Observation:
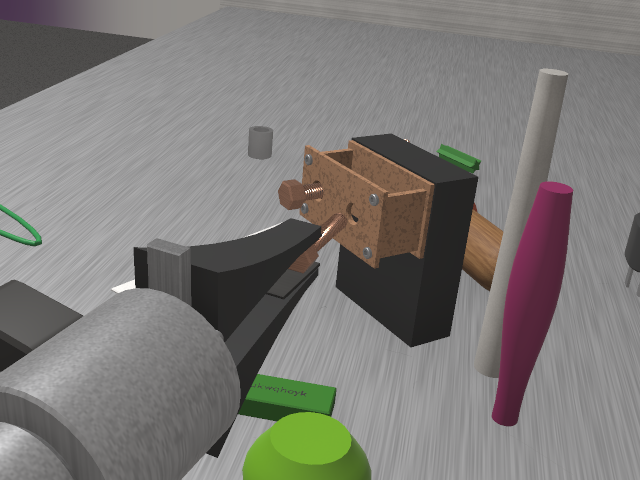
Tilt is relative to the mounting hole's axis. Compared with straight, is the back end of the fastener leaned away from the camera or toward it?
Toward the camera
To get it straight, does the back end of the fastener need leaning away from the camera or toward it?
Away from the camera
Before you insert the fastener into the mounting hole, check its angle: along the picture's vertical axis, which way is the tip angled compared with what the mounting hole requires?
Up
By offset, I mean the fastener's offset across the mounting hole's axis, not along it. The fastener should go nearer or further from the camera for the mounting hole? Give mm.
Nearer, 4 mm.
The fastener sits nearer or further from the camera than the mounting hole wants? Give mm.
Further, 4 mm.
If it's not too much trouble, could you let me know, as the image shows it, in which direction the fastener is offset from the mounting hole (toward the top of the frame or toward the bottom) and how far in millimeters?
Toward the bottom of the frame, 2 mm
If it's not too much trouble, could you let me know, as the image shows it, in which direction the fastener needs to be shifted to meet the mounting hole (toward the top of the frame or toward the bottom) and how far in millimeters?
Toward the top of the frame, 2 mm
